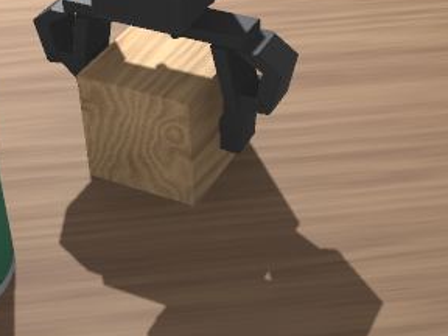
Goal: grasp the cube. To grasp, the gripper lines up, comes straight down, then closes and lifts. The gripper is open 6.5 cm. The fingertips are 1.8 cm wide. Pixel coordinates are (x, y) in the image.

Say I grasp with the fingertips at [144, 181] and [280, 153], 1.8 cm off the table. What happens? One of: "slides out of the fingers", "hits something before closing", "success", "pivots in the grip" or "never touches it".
slides out of the fingers
